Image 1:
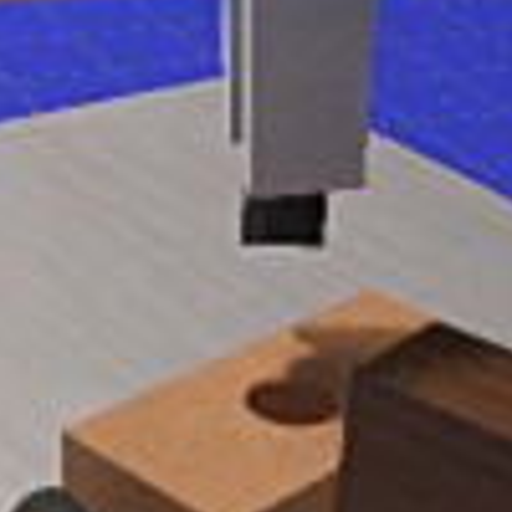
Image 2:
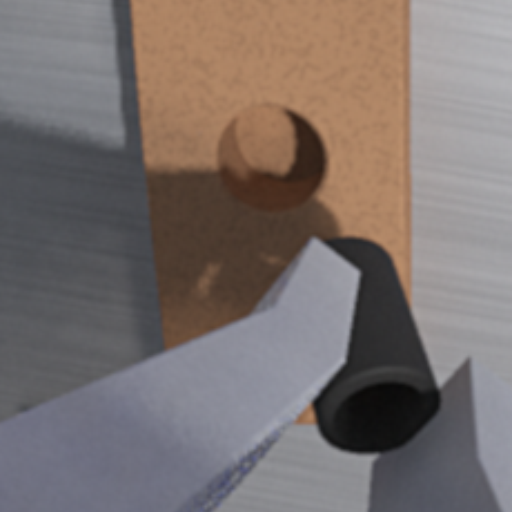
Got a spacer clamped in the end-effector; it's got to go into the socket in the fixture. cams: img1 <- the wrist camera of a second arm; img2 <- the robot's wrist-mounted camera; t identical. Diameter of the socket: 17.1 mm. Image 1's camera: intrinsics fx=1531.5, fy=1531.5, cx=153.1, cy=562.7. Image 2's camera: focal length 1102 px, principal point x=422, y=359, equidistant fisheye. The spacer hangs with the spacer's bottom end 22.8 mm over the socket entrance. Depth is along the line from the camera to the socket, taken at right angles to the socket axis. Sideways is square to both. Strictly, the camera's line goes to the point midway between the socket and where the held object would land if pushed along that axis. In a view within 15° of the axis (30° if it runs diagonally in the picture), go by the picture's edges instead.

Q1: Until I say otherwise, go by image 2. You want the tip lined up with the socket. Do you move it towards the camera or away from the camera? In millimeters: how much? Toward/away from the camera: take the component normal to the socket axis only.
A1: Towards, 2.7 mm
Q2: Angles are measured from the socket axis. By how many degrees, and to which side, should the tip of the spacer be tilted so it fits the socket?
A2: 23° to the right
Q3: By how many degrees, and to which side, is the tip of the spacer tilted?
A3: 23° to the left
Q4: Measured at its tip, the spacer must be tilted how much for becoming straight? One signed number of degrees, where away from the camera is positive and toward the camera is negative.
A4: +9°
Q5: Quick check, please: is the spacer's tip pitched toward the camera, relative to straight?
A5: Yes
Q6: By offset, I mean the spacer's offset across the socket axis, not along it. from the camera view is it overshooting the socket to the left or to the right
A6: to the right
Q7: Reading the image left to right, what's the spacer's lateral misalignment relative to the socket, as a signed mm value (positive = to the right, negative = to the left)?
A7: +16.2 mm
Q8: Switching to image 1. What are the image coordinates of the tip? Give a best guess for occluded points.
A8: x=282, y=246
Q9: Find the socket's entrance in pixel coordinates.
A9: x=292, y=400
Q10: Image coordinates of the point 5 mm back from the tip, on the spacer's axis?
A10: x=284, y=218
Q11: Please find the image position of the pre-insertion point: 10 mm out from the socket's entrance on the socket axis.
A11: x=298, y=352
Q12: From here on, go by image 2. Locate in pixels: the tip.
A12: x=340, y=281
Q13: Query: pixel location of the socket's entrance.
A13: x=269, y=161
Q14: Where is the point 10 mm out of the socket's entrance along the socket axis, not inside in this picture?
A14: x=256, y=183
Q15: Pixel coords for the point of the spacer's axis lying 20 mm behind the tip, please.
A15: x=372, y=387
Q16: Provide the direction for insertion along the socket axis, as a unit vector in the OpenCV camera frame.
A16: [0.06, -0.48, 0.88]
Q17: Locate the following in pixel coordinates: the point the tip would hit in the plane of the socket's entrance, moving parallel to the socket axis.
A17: x=359, y=219
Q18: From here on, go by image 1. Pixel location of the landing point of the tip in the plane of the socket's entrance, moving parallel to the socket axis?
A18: x=271, y=356
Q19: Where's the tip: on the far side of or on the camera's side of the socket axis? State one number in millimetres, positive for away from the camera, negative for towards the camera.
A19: +15.7
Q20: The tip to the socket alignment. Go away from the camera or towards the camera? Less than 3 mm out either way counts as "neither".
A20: Towards
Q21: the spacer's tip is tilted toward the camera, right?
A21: yes
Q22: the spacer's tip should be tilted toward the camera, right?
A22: no
